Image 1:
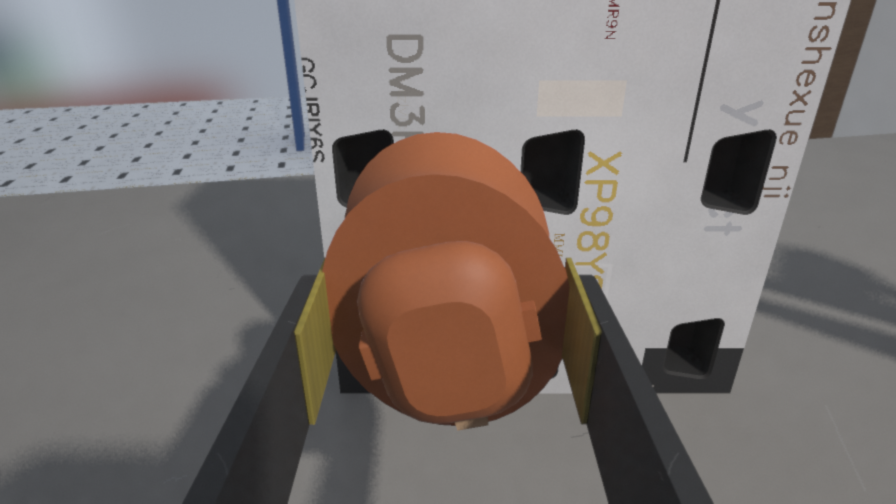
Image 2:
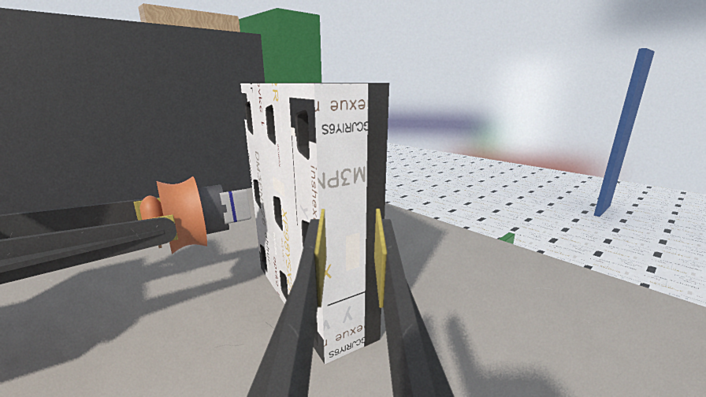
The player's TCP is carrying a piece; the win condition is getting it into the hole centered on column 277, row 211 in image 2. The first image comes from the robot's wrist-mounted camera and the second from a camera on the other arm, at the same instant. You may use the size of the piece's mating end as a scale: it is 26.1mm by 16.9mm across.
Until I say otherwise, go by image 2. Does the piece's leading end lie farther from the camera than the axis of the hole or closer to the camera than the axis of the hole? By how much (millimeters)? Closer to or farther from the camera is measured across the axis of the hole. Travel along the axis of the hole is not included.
Farther, 30.6 mm
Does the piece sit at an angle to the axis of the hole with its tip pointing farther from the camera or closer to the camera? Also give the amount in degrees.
0°
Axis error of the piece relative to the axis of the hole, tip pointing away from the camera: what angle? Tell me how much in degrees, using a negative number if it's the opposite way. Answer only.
0
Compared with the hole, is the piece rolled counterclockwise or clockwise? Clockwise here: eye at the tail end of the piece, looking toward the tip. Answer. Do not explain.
Counterclockwise
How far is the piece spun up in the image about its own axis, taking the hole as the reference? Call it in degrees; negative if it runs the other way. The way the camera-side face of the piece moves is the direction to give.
+13
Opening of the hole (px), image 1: (550, 173)
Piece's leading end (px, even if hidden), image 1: (448, 192)
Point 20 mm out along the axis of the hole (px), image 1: (562, 197)
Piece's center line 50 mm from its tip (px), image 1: (448, 279)
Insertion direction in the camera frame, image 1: [0.00, -0.47, 0.88]
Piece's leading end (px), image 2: (246, 203)
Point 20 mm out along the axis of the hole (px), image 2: (253, 216)
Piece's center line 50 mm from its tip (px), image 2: (183, 214)
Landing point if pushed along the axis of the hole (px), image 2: (265, 200)
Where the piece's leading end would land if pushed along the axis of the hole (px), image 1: (448, 173)
